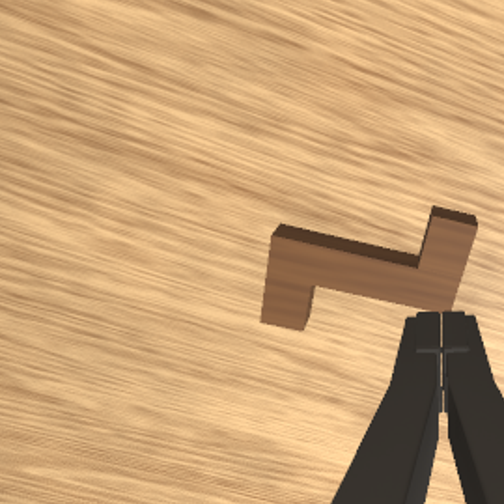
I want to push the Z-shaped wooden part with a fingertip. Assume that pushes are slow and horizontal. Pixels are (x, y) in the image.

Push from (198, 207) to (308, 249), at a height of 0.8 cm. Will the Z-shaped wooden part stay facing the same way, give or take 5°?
Yes.
